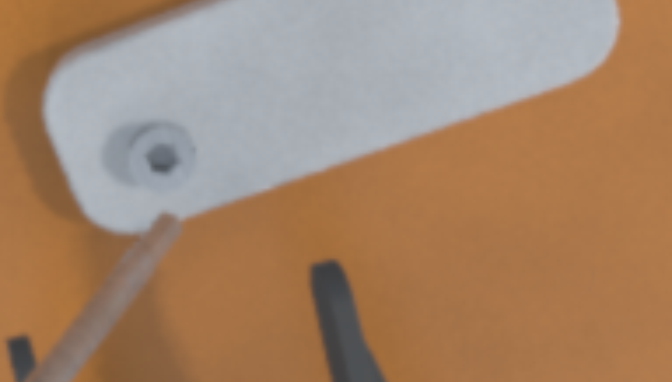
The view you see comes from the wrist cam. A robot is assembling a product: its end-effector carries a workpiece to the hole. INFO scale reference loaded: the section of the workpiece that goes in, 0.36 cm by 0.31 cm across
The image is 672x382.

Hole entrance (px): (162,160)
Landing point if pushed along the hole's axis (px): (166,167)
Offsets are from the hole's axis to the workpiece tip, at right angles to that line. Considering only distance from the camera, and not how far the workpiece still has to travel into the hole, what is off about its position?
It is too far from the camera
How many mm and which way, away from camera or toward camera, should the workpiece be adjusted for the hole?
0.9 mm toward the camera.
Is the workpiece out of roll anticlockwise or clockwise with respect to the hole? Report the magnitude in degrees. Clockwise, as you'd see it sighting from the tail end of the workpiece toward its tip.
Unclear from this view: probably between 13° clockwise and 17° anticlockwise. I'd look again from closer, or from another side.
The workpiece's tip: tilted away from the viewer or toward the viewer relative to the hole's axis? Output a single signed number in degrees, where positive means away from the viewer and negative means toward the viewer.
-9
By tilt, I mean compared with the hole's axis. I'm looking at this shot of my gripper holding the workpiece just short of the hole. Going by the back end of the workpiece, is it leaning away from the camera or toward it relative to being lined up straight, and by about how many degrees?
Away from the camera, 9°
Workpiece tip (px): (168,224)
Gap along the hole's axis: 24.6 mm
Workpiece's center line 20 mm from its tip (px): (106,305)
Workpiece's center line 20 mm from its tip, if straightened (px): (170,280)
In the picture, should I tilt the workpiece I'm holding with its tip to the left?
Yes
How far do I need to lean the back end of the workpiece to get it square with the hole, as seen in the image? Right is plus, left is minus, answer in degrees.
20°
